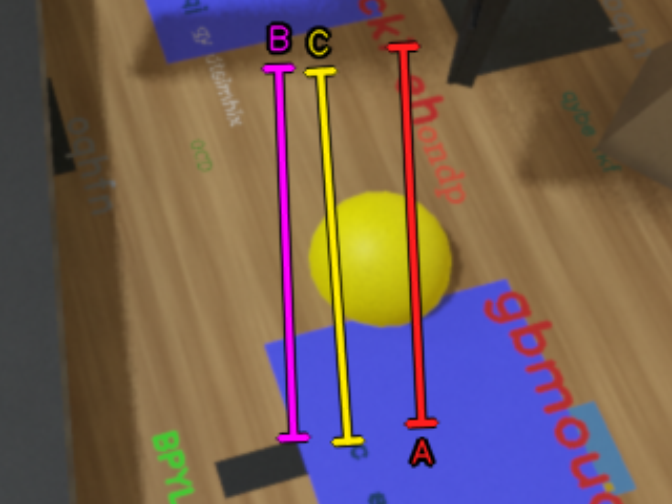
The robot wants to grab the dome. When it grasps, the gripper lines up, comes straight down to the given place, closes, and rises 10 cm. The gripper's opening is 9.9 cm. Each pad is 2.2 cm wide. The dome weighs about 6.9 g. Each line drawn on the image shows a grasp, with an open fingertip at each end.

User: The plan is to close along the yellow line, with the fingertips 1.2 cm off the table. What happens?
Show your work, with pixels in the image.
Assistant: Open fingertips: [320, 71] and [347, 441]
Way in: clear.
The fingers overlap it by 0.5 cm from their tips.
They meet a corner or a slope.
That's too steep for friction to hold.
Answer: It slips out of the fingers as they lift.
